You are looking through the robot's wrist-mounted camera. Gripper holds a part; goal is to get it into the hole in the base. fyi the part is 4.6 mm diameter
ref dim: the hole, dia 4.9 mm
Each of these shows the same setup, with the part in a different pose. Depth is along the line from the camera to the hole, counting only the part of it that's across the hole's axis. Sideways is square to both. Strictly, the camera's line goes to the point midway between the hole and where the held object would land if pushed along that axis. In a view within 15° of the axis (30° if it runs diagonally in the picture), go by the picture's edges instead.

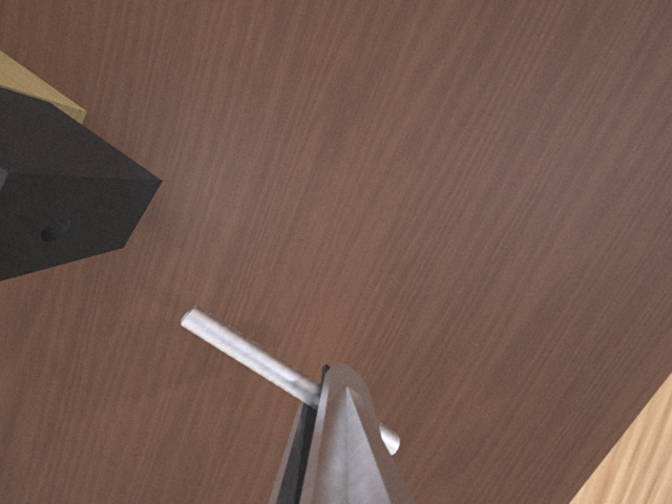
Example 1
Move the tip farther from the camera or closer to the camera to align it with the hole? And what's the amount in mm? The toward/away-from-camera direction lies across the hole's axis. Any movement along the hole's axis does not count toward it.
0 mm
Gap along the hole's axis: 27 mm

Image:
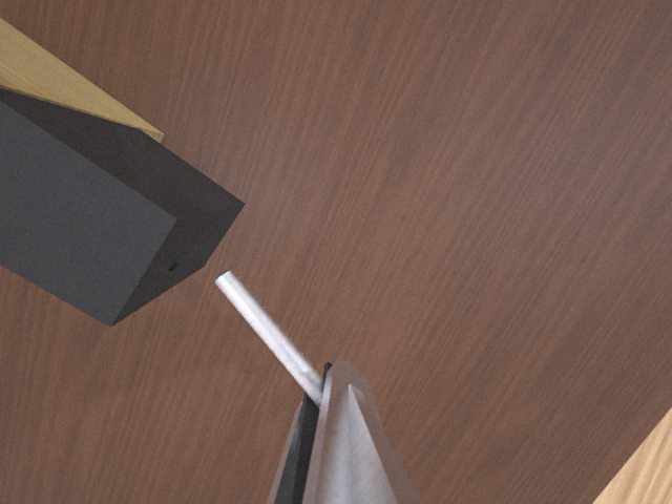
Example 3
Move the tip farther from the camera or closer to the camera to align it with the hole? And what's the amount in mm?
Closer, 4 mm
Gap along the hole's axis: 8 mm

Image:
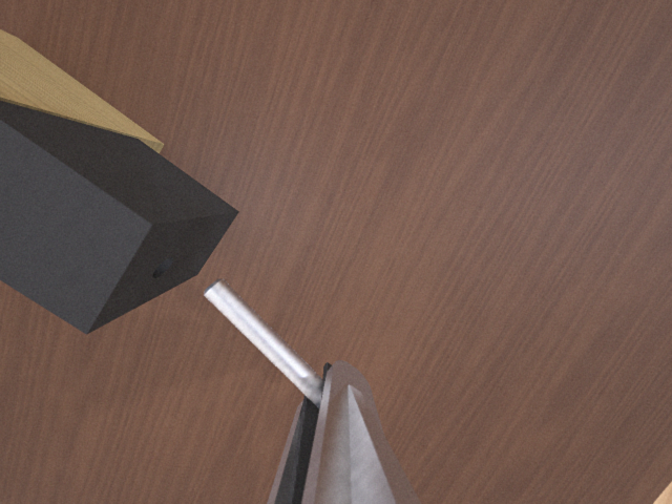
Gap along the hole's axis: 9 mm

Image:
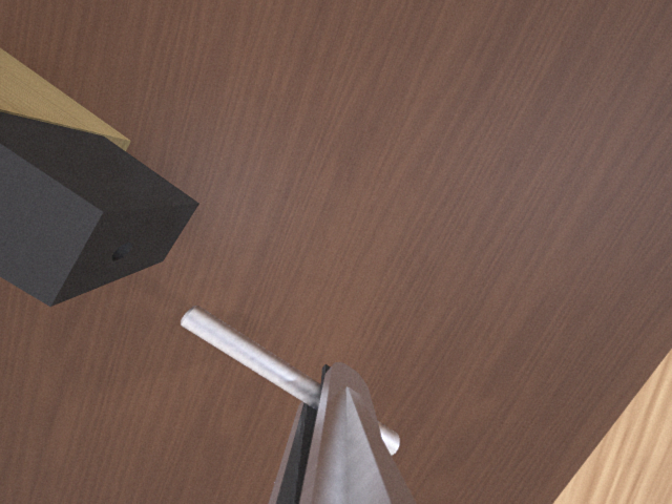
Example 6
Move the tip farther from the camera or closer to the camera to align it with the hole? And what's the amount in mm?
Farther, 8 mm
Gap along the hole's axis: 20 mm

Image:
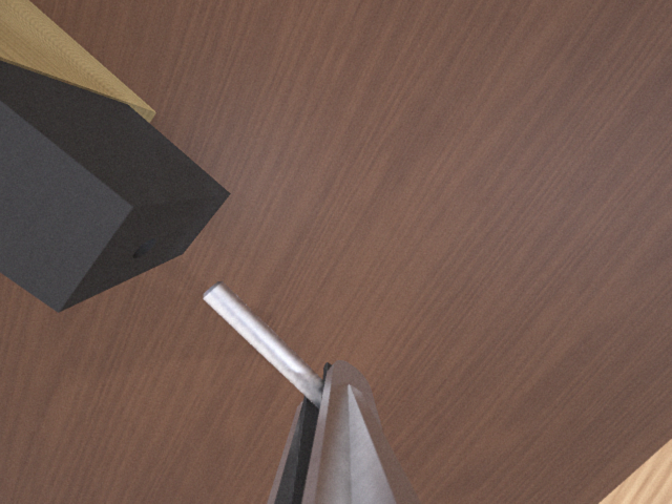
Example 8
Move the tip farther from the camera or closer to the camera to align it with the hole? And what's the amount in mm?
Farther, 2 mm
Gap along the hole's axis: 13 mm
